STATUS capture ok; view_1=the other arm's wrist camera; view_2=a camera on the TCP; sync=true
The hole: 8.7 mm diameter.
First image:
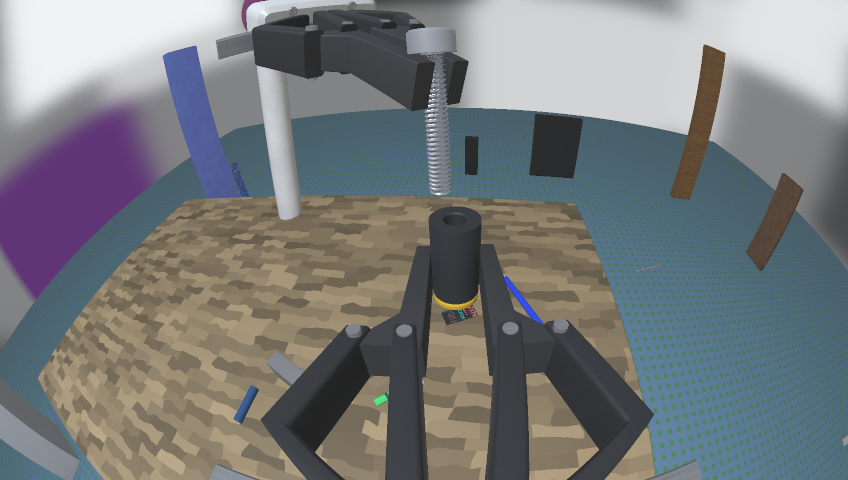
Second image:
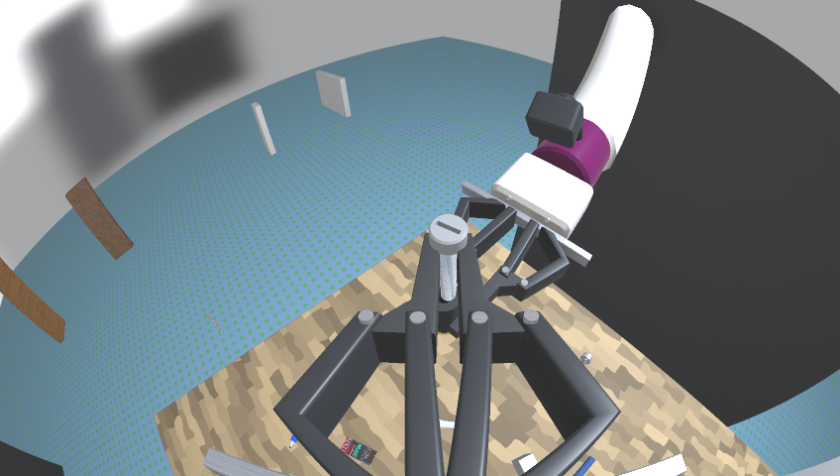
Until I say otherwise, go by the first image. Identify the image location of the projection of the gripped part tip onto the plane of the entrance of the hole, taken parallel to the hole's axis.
(441, 216)
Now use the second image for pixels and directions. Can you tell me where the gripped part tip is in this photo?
(448, 294)
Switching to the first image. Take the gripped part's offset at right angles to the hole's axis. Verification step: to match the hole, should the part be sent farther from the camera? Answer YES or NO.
NO
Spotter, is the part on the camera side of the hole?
No
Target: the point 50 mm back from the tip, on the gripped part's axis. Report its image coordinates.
(431, 47)
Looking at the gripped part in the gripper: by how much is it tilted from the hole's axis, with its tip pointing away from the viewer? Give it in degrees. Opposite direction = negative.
0
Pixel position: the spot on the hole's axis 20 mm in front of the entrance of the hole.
(453, 167)
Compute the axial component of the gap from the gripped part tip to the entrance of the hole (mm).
10 mm
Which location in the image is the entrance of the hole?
(455, 218)
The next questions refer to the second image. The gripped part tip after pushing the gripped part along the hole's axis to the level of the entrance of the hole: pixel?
(448, 303)
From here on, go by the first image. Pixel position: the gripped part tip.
(440, 191)
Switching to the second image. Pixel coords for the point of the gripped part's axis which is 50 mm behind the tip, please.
(448, 236)
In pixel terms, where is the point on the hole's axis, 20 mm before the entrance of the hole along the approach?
(443, 278)
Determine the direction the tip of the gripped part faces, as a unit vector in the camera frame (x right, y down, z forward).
[0.08, 0.61, 0.79]
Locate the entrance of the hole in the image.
(443, 295)
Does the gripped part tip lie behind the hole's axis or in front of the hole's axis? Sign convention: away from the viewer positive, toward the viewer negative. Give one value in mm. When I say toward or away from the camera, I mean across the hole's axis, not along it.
-5
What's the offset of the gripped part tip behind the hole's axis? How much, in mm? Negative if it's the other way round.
-5
